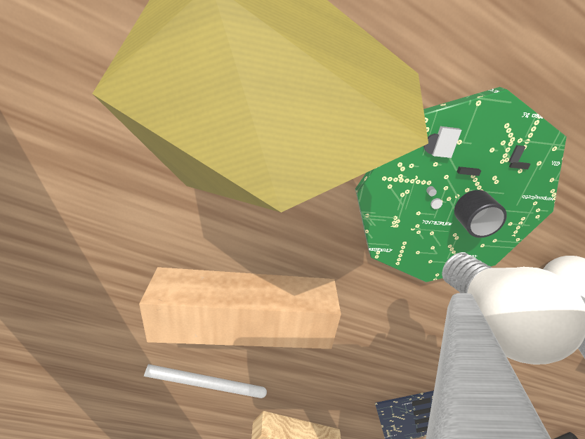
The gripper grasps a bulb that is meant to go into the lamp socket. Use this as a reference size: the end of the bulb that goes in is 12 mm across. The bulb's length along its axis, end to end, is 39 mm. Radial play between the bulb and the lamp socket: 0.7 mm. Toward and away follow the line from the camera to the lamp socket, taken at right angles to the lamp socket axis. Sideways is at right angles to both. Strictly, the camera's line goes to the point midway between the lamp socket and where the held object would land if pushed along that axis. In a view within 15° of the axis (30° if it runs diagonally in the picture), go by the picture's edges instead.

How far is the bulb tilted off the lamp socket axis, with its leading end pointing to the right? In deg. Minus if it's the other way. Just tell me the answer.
-18
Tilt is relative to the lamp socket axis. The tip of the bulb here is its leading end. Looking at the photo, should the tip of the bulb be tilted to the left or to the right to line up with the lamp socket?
To the right.
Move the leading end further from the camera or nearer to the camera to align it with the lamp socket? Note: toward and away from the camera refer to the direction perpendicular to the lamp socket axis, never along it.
Further
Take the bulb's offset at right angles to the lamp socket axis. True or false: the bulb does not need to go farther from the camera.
False
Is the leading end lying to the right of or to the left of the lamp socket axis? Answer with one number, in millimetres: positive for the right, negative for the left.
-18.2
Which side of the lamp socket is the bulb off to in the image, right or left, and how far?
Left, 18.2 mm
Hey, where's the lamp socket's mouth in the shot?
[487, 221]
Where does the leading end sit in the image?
[456, 267]
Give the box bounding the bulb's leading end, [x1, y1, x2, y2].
[441, 252, 470, 282]
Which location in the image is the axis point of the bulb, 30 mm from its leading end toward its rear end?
[538, 321]
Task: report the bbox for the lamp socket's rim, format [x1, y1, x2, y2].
[470, 207, 503, 235]
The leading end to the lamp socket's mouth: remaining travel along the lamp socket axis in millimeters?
28.5 mm
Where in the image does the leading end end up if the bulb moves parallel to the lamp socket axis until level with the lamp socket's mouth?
[426, 223]
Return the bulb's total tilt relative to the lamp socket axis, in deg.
18°
